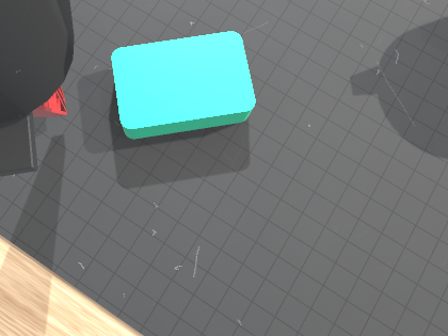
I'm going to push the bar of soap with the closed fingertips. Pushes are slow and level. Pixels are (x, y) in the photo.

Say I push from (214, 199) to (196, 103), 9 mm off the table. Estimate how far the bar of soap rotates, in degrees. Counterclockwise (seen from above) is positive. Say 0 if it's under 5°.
6
